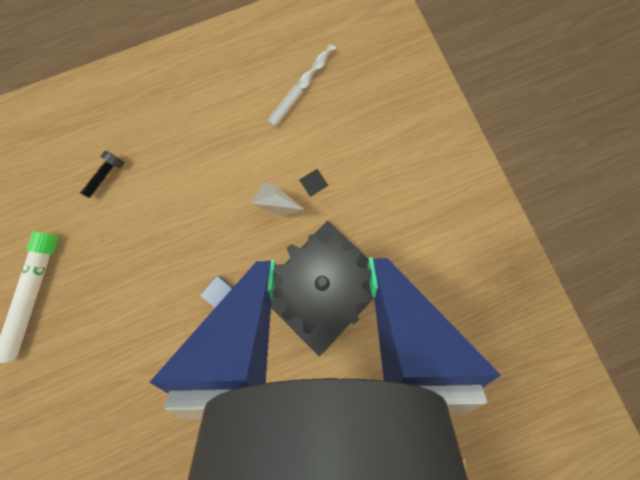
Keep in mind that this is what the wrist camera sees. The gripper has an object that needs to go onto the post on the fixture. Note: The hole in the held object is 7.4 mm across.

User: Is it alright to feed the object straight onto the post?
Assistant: Yes. It's lined up and straight, so push it straight on.
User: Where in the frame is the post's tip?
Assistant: (322, 281)
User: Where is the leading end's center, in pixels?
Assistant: (322, 282)
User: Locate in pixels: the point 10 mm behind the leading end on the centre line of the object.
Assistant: (322, 283)
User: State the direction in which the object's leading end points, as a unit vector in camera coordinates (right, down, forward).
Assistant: [0.01, 0.13, 0.99]
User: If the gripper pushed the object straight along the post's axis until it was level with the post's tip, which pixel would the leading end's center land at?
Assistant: (322, 281)
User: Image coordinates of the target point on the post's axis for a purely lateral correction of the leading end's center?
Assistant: (322, 282)
